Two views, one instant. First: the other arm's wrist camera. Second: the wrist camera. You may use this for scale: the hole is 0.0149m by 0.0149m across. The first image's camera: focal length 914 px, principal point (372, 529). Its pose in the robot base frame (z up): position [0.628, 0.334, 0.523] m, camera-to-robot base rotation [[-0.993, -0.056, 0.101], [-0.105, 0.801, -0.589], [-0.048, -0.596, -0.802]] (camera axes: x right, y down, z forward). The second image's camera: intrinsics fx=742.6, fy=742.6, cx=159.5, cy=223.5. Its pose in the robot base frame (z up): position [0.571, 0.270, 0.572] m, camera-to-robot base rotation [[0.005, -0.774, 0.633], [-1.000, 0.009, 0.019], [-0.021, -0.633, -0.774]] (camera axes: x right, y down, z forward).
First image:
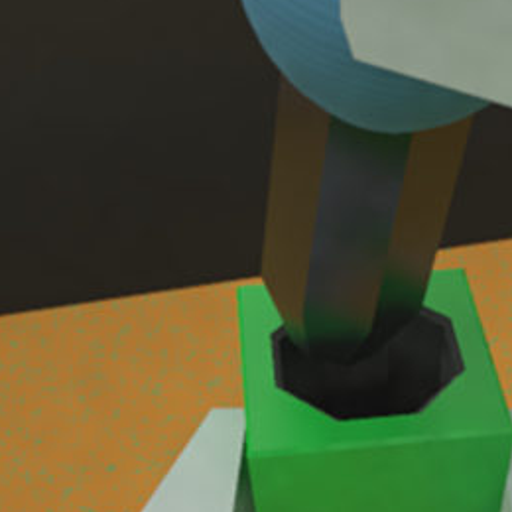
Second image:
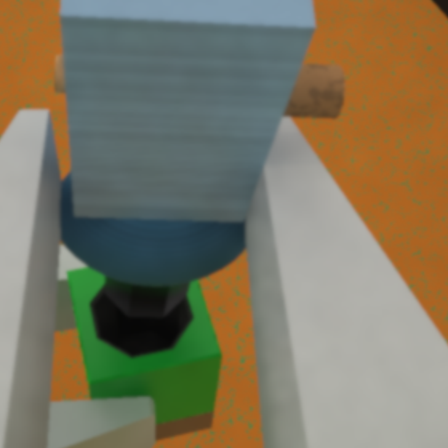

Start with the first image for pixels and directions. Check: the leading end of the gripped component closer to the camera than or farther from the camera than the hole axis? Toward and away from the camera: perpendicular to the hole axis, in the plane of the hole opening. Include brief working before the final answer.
The first image: leading end at (334, 338), hole at (366, 351)
The second image: leading end at (144, 293), hole at (141, 310)
Let g be the gap along the axis, d the offset away from the first image's camera, and s the offset to the right in the first image
s ≈ -2.7 mm
In the first image it looks 1.1 mm out along the axis: 0.75 g + 0.66 d + 0.01 s = 1.1
In the second image it looks 0.6 mm across the axis (right is positive): 1.0 d + 0.08 s = 0.6
Solving: g = 0.8 mm, d = 0.8 mm
Answer: Farther
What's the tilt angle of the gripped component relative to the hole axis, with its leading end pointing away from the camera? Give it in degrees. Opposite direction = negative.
-3
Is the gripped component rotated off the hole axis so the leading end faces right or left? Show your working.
Leading end at (334, 338)
20 mm back along its center line: (375, 109)
If it were straight, that would be at (324, 112)
The difference has a component of 50.6 px right
At about 14.41 px/mm, that's 50.6 / 14.41 = 3.5 mm
Its back end leans asin(3.5 / 20) = 10° that way, so its leading end points left
Answer: Left
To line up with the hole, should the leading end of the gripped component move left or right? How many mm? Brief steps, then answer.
Leading end at (334, 338), hole at (366, 351)
Gap along the axis ≈ 0.8 mm
Pushed straight in, it lands at (334, 345)
Its miss has a component of 31.5 px left
Scale that way ≈ 11.53 px/mm
Offset = 31.5 / 11.53 = 2.7 mm
Answer: Right, 2.7 mm
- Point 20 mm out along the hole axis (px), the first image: (364, 130)
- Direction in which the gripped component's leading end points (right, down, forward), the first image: [-0.17, 0.64, 0.75]
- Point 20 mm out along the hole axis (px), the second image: (138, 240)
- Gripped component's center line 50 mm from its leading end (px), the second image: (168, 119)
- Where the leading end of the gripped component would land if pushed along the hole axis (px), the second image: (144, 295)
